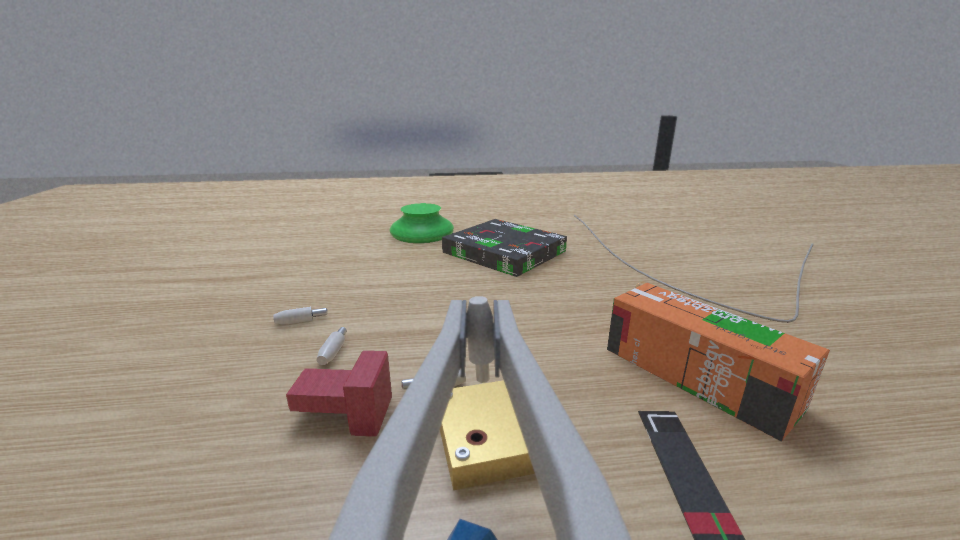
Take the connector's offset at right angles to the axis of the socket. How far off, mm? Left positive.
-3 mm
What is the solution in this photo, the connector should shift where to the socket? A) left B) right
A
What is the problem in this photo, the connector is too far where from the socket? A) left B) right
B
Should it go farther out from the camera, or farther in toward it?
Farther out from the camera, 7 mm.
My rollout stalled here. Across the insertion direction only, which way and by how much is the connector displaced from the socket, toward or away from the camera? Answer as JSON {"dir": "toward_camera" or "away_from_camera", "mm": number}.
{"dir": "toward_camera", "mm": 7}
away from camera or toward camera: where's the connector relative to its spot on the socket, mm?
toward camera, 7 mm
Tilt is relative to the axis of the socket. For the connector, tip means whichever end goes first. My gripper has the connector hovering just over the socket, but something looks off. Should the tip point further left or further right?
Further left.
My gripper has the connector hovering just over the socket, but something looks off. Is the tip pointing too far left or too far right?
Too far right.
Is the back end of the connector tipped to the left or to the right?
left
